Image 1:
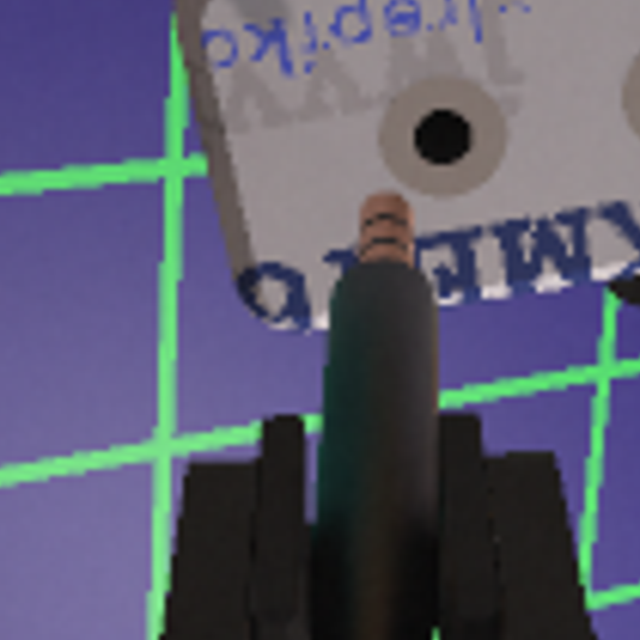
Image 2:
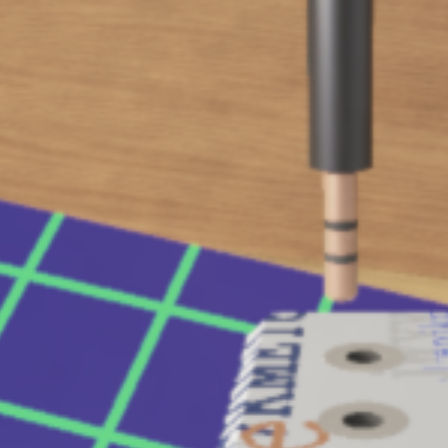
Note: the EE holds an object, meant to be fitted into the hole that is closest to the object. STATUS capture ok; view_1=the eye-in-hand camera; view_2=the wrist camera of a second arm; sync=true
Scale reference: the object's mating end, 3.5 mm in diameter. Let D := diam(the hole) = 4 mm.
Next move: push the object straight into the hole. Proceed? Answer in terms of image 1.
No. Shift the object 4.1 mm right and 2.9 mm to the near side. Then push it straight in.

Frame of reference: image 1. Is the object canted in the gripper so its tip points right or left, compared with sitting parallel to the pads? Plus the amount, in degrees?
2° right
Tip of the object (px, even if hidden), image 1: (386, 212)
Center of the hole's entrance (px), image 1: (443, 137)
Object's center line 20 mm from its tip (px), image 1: (381, 351)
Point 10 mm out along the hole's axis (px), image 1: (449, 197)
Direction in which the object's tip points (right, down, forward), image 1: [0.03, -0.49, 0.87]
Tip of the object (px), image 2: (341, 298)
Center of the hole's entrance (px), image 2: (363, 357)
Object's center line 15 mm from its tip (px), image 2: (340, 156)
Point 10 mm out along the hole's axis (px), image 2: (363, 265)
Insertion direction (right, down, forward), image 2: [0.00, 0.90, 0.43]
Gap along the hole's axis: 5.1 mm
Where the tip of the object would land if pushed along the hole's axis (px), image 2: (341, 342)
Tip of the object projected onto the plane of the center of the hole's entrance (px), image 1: (385, 181)

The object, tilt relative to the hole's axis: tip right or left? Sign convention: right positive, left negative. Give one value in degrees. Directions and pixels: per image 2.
0
